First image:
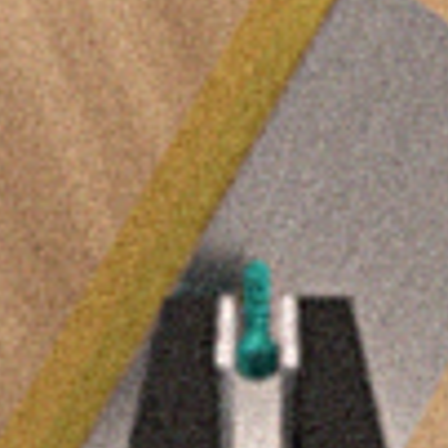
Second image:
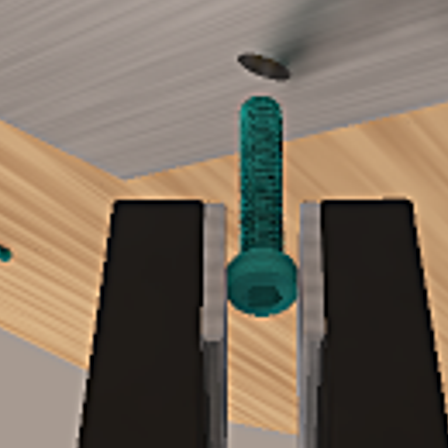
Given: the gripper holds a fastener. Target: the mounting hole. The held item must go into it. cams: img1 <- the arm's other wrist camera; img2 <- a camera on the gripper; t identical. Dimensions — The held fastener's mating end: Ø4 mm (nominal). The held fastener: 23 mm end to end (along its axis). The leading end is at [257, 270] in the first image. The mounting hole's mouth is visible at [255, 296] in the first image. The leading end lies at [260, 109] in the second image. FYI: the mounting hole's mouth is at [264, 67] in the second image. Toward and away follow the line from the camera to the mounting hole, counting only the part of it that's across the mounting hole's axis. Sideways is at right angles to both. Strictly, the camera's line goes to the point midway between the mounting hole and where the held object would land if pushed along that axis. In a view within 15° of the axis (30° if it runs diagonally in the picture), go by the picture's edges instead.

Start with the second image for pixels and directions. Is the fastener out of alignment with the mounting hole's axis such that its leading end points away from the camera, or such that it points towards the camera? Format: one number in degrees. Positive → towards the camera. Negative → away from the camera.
-28

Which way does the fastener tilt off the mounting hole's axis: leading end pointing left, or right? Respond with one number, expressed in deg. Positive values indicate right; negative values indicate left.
-14

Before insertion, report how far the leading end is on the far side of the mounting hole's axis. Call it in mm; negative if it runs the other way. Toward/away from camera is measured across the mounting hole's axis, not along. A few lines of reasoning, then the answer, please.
The second image: leading end at [260, 109], mounting hole at [264, 67]
The first image: leading end at [257, 270], mounting hole at [255, 296]
Let g be the gap along the axis, d the offset away from the second image's camera, and s the offset to the right in the second image
s ≈ 1.0 mm
In the second image it looks 3.8 mm out along the axis: 0.94 g + 0.35 d = 3.8
In the first image it looks -3.7 mm across the axis (down is positive): -0.94 d + 0.33 s = -3.7
Solving: g = 2.4 mm, d = 4.3 mm
Answer: 4.3
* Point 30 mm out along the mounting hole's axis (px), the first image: [330, 331]
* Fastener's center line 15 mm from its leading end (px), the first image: [257, 329]
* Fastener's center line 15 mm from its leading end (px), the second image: [261, 228]
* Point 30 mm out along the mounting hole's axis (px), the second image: [156, 368]
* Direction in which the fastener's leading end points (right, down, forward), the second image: [0.00, -0.78, 0.63]
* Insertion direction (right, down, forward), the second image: [0.32, -0.92, 0.22]
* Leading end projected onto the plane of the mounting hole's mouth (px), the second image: [269, 85]
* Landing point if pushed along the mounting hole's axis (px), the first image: [252, 268]

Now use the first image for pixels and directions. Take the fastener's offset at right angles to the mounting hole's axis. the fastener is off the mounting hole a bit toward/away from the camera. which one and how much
toward, 2.2 mm

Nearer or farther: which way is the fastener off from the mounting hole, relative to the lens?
Nearer
